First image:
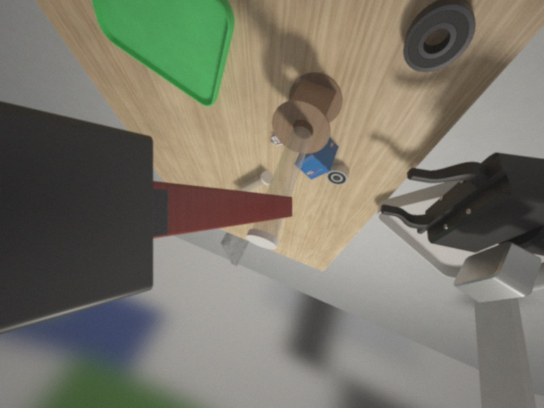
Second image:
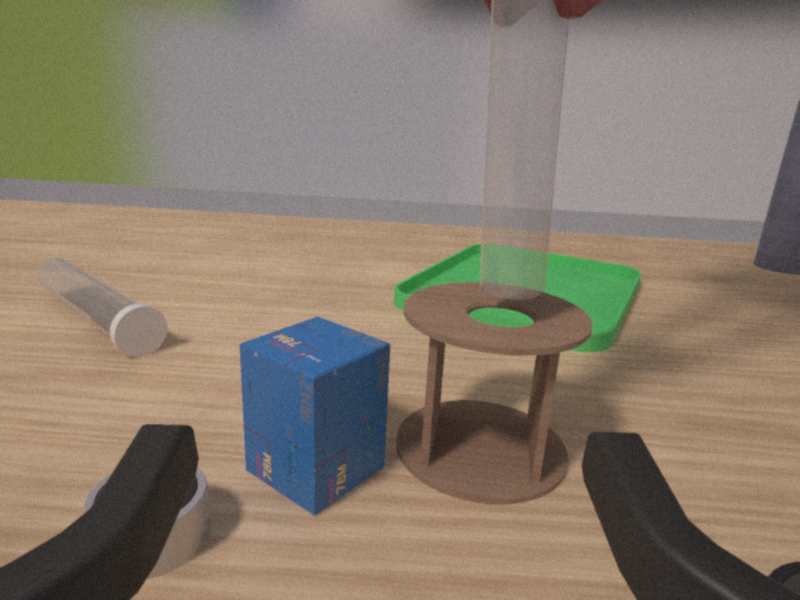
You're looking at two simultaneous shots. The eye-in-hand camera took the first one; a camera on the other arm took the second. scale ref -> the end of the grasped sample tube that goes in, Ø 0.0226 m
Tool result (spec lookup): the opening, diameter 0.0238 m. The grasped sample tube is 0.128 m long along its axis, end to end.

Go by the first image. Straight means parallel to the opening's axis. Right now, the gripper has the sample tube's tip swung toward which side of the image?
Left

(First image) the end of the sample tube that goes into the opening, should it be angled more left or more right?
right

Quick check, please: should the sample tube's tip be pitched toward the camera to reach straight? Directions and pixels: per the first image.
No

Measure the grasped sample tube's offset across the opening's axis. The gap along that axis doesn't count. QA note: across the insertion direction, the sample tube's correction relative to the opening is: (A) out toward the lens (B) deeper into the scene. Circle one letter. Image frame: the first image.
B
